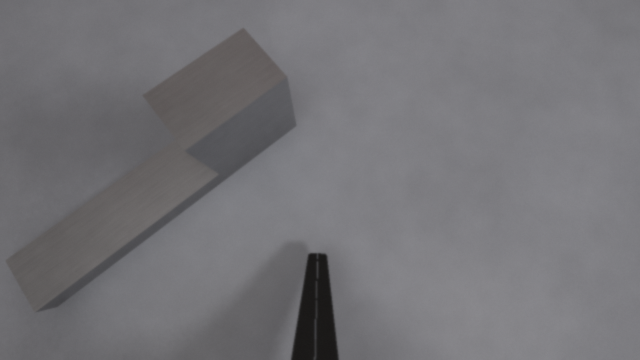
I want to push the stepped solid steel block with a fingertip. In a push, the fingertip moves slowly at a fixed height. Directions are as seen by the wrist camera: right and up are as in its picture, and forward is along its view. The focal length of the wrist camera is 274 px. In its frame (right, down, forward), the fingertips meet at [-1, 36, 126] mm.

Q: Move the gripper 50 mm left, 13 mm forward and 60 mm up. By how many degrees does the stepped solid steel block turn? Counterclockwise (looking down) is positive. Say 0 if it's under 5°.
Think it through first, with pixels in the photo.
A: The push goes from [317, 257] to [219, 132].
In the photo, it goes mostly up.
The center of mass is at [196, 148]. Projected to the push's height, it's at [200, 151].
The push's line passes right of the center of mass.
Pushing up, right of the center of mass, turns it counterclockwise.
Answer: 13

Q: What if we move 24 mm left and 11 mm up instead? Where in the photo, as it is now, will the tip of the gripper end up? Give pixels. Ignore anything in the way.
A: [264, 233]
